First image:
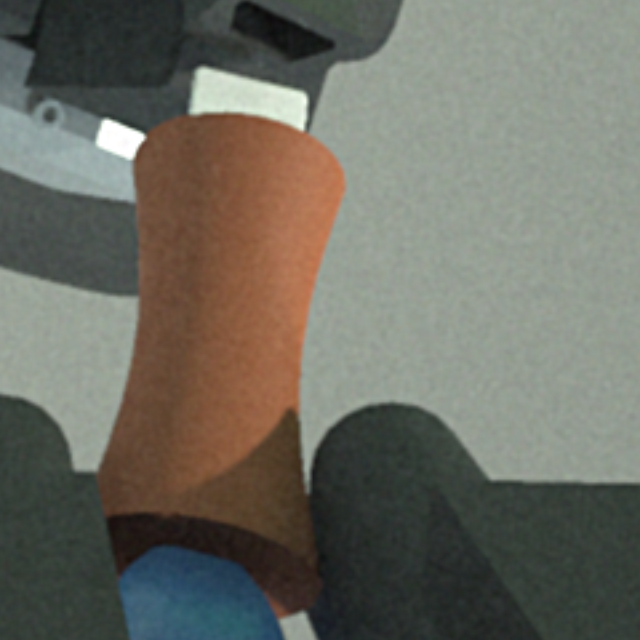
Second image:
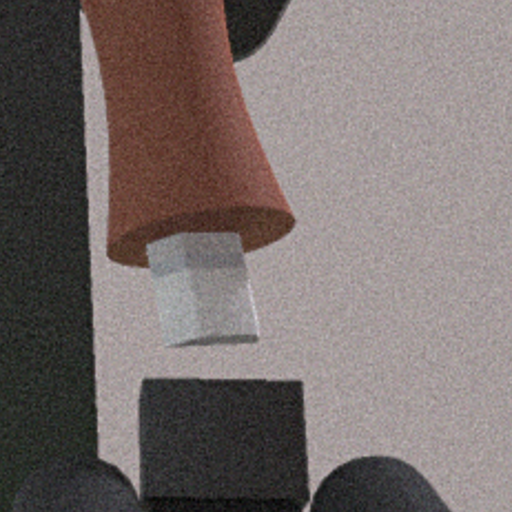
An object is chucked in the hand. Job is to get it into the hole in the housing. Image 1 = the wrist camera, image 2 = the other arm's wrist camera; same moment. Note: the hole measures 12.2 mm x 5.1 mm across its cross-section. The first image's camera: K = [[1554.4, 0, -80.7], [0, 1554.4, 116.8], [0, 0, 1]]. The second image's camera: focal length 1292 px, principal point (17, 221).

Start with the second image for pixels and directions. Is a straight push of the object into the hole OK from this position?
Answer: Not yet. Tilt the object's tail end 9° to the right and 7° away from the viewer, pivoting on its tip. Turn it 24° clockwise, as seen from its tail end. Move the object 4.6 mm away from the viewer. Then push it straight in.
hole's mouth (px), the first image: (275, 35)
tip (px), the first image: (246, 91)
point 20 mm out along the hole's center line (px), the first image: (302, 204)
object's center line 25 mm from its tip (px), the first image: (222, 306)
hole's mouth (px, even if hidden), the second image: (218, 391)
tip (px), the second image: (221, 340)
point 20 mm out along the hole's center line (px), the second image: (211, 210)
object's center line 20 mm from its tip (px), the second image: (183, 153)
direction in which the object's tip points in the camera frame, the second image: [0.14, 0.94, -0.32]
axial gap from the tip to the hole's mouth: 3.8 mm
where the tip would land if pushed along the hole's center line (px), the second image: (222, 377)
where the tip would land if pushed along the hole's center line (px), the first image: (242, 61)
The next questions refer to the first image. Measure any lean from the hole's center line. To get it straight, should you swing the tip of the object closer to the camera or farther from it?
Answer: closer
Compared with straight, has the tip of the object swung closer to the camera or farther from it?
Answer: farther
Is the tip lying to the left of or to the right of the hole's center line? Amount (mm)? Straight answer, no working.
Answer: 3.5 mm left
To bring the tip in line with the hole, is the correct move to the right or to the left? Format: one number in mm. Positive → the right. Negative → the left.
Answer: 3.5
